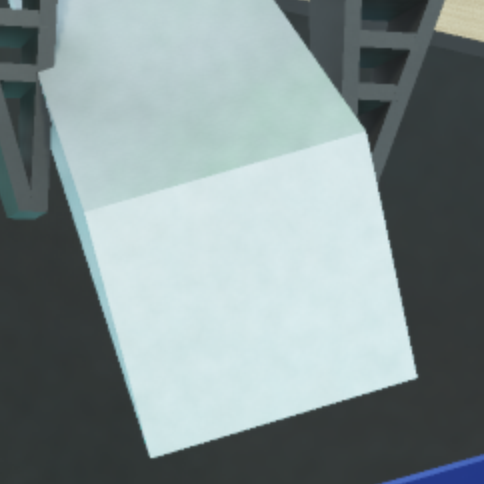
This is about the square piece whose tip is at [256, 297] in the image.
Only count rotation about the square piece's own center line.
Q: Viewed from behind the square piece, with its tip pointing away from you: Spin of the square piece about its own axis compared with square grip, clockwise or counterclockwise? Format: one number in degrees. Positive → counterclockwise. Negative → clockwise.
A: -20.0
